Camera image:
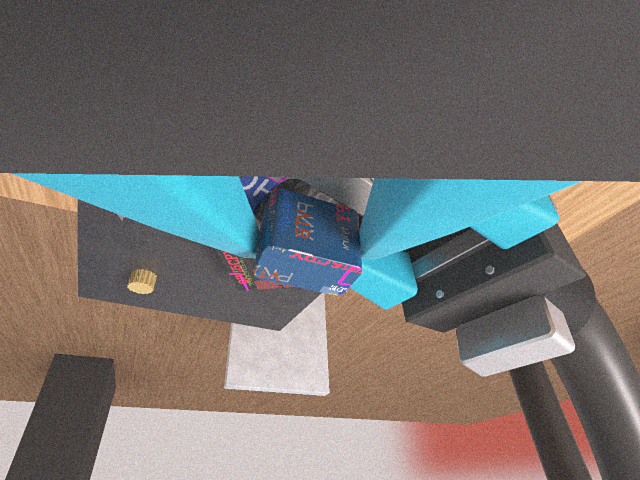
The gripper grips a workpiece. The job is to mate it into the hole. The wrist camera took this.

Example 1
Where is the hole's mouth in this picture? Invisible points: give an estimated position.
(312, 220)
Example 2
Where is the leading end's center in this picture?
(309, 216)
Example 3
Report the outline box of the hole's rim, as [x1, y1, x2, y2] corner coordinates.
[253, 177, 371, 254]
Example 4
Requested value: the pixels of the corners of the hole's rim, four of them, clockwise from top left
(288, 177), (371, 224), (331, 254), (253, 215)
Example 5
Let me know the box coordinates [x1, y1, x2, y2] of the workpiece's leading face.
[259, 185, 361, 241]
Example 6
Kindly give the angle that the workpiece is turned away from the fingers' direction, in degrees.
67.5°
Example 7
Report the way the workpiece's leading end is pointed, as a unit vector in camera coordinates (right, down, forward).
[0.02, -0.79, 0.62]
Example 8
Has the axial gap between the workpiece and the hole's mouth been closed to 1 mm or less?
yes
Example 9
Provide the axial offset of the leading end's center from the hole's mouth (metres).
0.000 m
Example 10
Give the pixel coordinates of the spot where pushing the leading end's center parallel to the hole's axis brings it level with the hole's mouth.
(309, 215)
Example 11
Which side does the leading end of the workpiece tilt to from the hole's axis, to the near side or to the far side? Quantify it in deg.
far side, 0.1°
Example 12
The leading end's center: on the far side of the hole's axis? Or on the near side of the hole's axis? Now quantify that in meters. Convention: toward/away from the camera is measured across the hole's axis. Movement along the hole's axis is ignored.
near side, 0.003 m
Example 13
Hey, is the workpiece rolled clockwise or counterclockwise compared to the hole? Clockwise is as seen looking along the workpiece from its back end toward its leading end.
counterclockwise
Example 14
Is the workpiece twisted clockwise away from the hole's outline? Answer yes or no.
No
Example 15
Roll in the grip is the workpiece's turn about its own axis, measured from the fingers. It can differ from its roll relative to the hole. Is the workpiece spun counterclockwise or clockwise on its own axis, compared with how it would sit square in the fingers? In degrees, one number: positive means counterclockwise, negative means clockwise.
-20.9
